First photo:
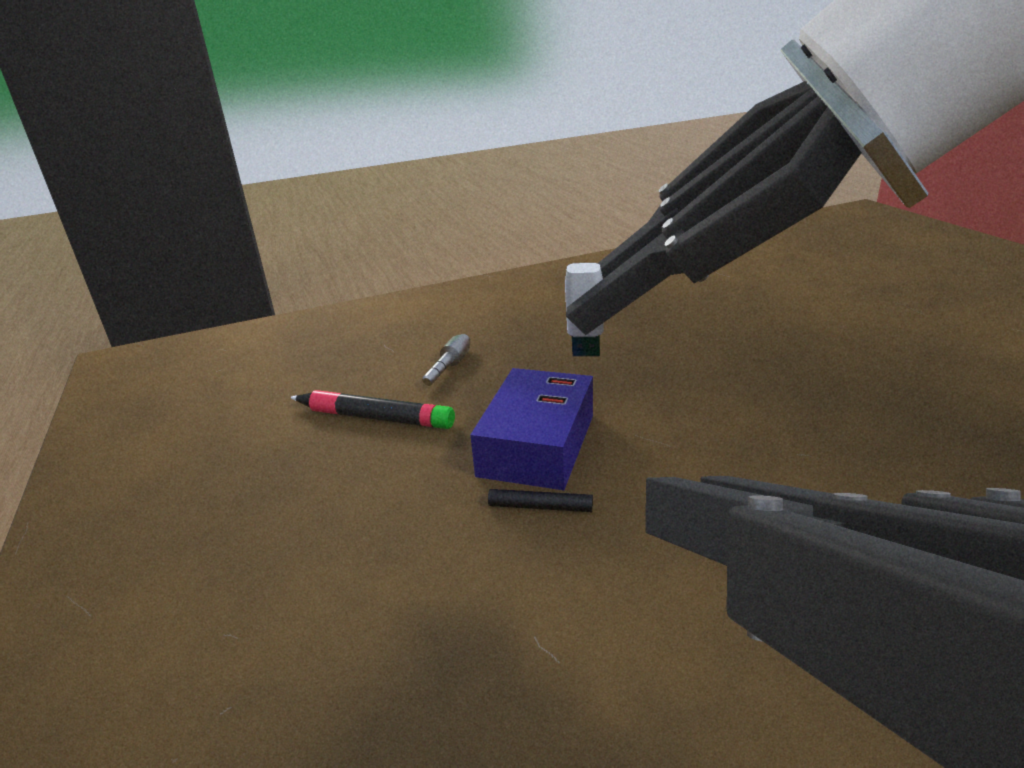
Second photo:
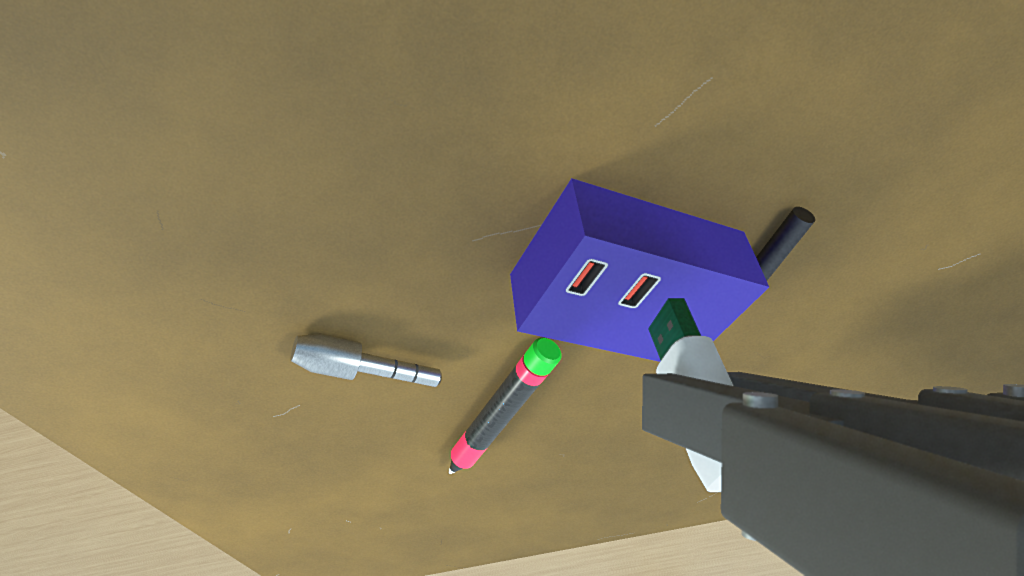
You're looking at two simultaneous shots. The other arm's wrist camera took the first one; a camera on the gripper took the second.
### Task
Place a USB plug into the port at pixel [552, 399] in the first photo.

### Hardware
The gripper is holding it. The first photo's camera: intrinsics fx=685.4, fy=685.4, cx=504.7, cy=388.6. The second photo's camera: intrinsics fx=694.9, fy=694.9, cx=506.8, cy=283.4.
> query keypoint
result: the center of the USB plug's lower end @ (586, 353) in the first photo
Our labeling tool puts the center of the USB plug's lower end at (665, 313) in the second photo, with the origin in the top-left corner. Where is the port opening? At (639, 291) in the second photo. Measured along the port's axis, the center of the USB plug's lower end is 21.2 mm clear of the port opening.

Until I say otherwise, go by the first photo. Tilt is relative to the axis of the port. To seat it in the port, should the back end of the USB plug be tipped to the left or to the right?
right
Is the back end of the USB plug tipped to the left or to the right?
left
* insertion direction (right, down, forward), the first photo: [0.07, 0.86, 0.51]
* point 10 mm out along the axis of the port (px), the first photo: (551, 380)
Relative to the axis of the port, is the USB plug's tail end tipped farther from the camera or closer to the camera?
closer
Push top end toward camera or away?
away
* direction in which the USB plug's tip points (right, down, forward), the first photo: [0.10, 0.80, 0.59]
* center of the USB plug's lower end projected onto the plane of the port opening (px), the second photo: (645, 250)
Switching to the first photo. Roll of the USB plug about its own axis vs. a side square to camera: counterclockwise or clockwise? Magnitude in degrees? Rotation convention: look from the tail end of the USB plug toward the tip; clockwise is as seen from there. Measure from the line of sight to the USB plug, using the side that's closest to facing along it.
3° clockwise
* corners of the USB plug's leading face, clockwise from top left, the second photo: (667, 297), (684, 297), (663, 328), (647, 328)
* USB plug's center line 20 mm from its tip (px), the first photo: (584, 314)
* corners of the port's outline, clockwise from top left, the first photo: (540, 395), (566, 398), (564, 403), (537, 400)
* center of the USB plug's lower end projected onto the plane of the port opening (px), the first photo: (586, 394)
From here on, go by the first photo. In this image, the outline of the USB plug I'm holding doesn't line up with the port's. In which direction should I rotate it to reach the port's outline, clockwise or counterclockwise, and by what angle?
Clockwise, 10°.
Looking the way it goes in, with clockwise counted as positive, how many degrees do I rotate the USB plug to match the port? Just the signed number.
+10
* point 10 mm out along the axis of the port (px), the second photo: (647, 319)
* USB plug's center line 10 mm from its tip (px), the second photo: (680, 347)
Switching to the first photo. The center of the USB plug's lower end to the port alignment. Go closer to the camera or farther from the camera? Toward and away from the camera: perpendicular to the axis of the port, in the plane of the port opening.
closer
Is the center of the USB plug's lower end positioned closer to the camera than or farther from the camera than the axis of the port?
farther
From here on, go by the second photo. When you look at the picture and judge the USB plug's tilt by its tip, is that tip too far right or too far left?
The tip is too far left.
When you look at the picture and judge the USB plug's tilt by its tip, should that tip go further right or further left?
The tip should go further right.
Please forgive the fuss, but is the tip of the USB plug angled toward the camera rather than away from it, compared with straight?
Yes
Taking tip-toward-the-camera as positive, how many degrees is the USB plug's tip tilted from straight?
4 degrees
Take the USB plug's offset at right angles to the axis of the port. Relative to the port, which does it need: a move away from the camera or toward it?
away
